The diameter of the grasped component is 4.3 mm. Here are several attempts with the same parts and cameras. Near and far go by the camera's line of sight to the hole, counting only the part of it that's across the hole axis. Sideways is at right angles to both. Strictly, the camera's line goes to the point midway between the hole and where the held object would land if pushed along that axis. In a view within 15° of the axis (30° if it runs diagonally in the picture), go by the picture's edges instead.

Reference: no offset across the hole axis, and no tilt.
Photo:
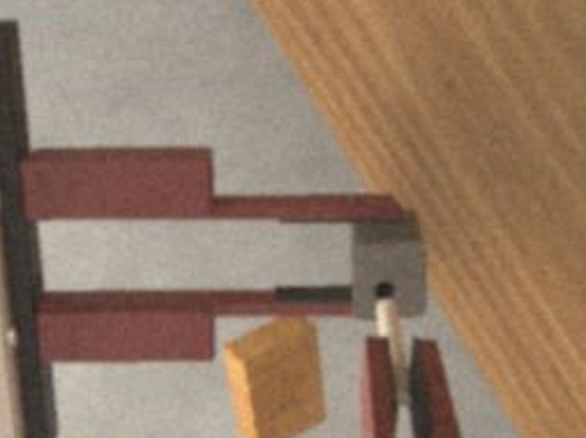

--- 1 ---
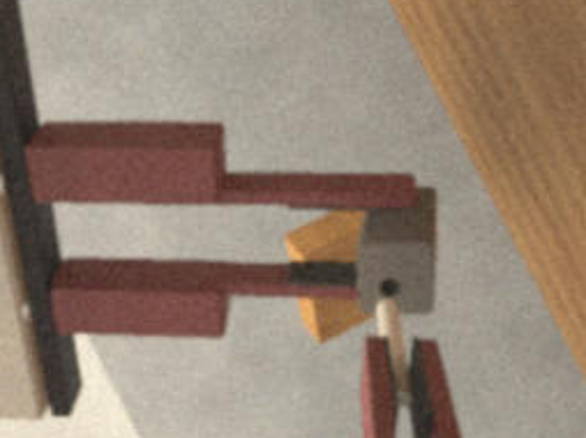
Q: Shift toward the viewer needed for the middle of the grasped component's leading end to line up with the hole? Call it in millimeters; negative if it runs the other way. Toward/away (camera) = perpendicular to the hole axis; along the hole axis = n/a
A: 1.1

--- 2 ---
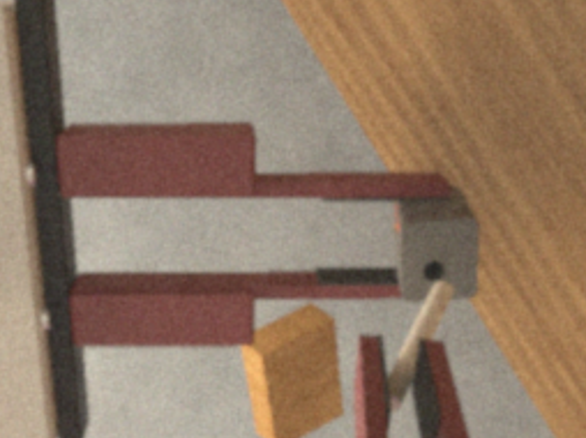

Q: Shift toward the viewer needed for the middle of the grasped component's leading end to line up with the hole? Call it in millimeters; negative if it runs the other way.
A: 1.6

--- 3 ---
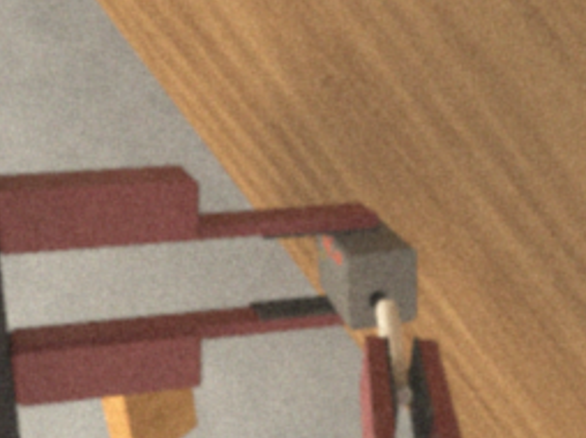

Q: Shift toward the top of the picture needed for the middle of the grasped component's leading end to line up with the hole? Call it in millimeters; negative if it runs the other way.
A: -2.2

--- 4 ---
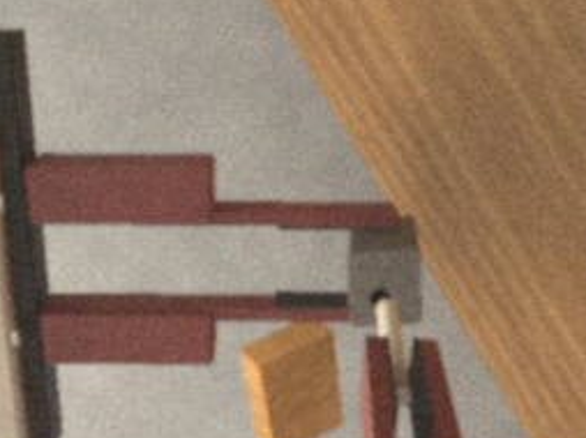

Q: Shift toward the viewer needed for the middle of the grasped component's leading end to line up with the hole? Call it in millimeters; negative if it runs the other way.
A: -2.0

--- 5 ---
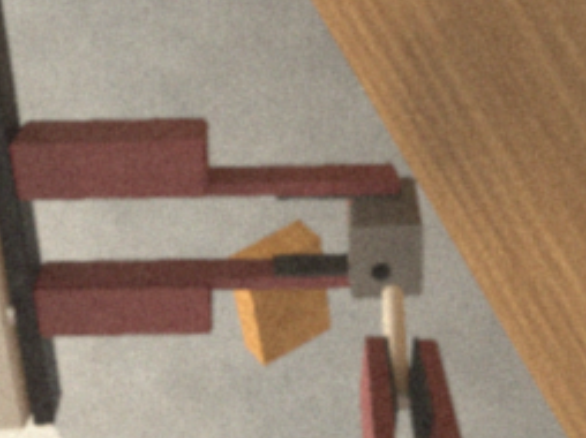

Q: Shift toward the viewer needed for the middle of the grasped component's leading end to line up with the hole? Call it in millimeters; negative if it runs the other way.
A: -0.6

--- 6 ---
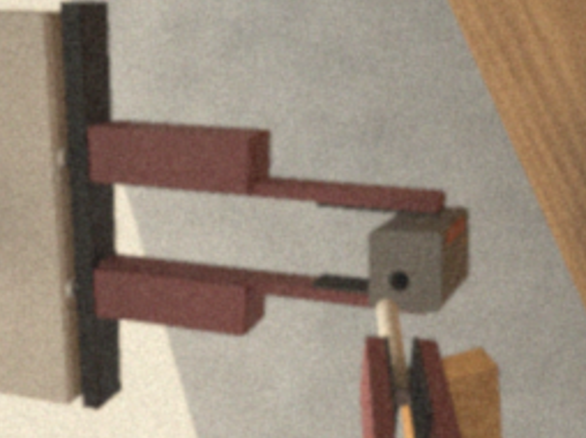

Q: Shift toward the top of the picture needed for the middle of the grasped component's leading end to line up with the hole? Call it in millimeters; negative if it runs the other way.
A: 4.1

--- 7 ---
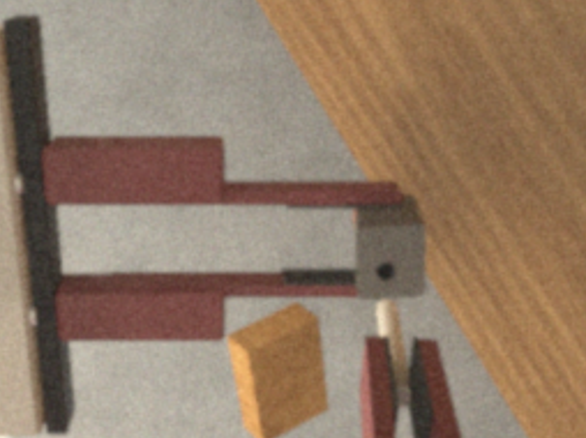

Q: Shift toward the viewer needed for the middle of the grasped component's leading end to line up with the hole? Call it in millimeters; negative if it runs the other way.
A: -0.3
